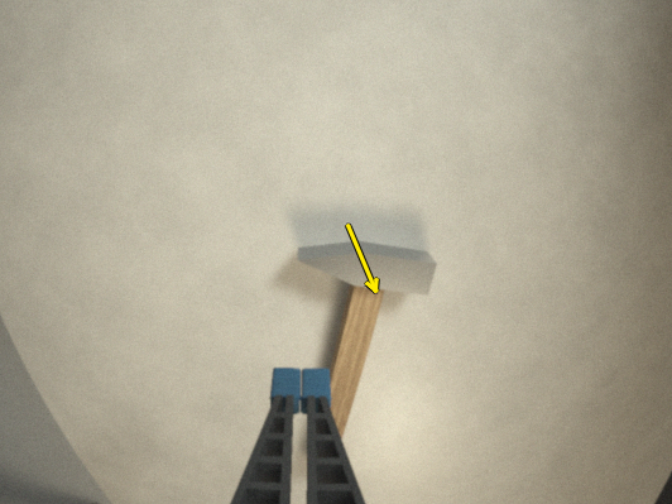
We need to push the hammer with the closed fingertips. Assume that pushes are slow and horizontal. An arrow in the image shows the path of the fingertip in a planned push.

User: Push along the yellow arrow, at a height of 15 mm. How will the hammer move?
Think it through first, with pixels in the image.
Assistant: The push goes from [348, 225] to [375, 290].
In the image, it goes mostly down.
The center of mass is at [372, 284].
The push's line passes through the center of mass.
Pushing down, through the center of mass, slides it with almost no turn.
Answer: It slides along with almost no turn.
